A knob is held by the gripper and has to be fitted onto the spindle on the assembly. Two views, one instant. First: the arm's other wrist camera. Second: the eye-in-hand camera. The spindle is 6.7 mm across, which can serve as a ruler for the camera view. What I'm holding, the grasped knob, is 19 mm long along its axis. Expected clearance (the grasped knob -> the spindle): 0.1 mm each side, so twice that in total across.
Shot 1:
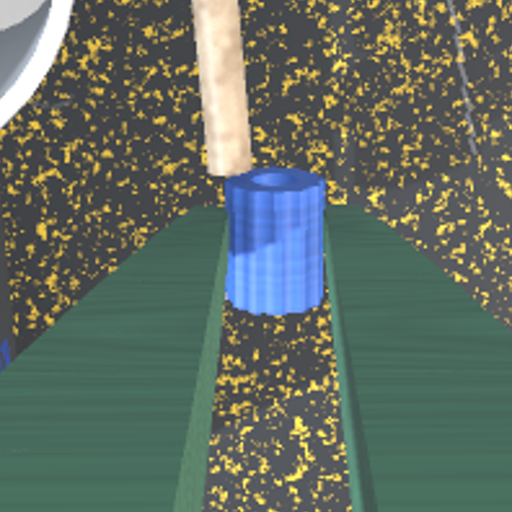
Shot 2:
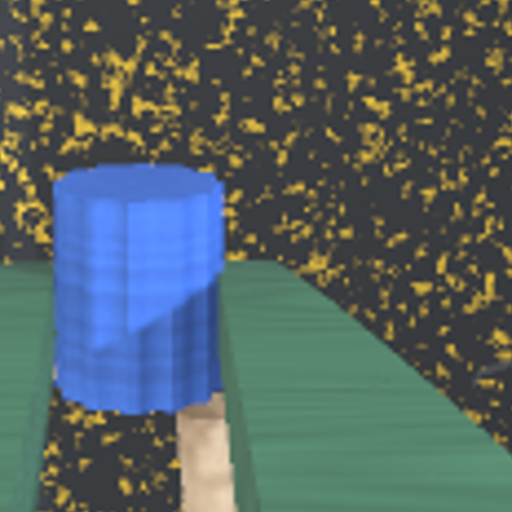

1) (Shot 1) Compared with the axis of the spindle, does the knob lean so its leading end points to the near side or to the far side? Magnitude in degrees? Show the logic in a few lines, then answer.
Leading end at (274, 179)
10 mm back along its center line: (274, 242)
If it were straight, that would be at (280, 242)
The difference has a component of 0.1 px to the far side
At about 2.04 px/mm, that's 0.1 / 2.04 = 0.0 mm
Its rear end leans asin(0.0 / 10) = 0° that way
=> 0°

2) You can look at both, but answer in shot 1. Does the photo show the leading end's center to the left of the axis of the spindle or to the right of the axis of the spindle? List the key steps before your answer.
Leading end at (274, 179), spindle at (230, 169)
Gap along the axis ≈ 2.3 mm
Pushed straight on, it lands at (273, 165)
Its miss has a component of 43.2 px right
Scale that way ≈ 6.61 px/mm
Offset = 43.2 / 6.61 = 6.5 mm
=> right

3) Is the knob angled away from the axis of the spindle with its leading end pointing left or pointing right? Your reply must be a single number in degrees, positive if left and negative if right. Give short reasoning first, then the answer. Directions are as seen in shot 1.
Leading end at (274, 179)
10 mm back along its center line: (274, 242)
If it were straight, that would be at (280, 242)
The difference has a component of 5.1 px left
At about 6.51 px/mm, that's 5.1 / 6.51 = 0.8 mm
Its rear end leans asin(0.8 / 10) = 5° that way, so its leading end points right
=> -5
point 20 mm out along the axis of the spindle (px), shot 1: (242, 294)
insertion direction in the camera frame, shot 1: [-0.08, -0.98, -0.20]
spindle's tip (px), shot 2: (212, 406)
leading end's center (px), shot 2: (139, 385)
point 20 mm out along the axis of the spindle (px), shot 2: (196, 191)
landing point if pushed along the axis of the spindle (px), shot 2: (141, 409)

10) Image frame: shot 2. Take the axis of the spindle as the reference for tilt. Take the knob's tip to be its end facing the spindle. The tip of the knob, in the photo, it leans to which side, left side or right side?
left

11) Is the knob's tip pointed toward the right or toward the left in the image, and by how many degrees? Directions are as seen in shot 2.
Toward the left, 5°
